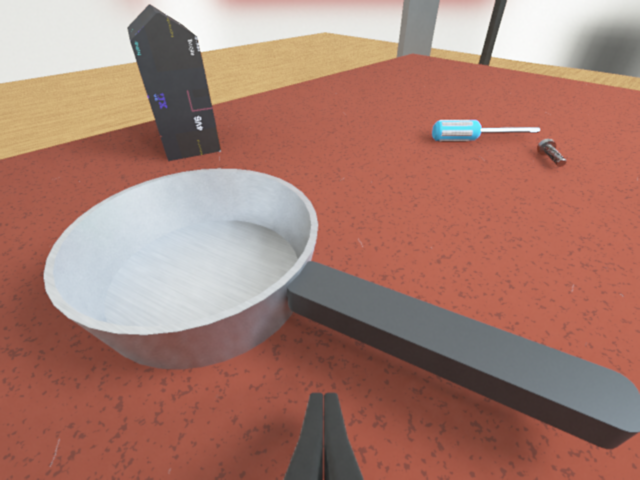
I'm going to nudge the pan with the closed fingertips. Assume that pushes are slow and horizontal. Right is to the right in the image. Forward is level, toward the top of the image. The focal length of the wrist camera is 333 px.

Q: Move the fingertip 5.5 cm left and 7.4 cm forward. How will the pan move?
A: It slides along with almost no turn.

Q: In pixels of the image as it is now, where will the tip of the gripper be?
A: [223, 274]

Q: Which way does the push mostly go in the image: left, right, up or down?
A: up

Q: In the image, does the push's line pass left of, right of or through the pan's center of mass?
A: Through it

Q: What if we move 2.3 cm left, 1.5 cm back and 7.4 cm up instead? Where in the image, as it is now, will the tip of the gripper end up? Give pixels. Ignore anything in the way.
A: [216, 329]

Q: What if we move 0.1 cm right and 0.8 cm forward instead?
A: [325, 392]

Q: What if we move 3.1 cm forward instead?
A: [323, 342]
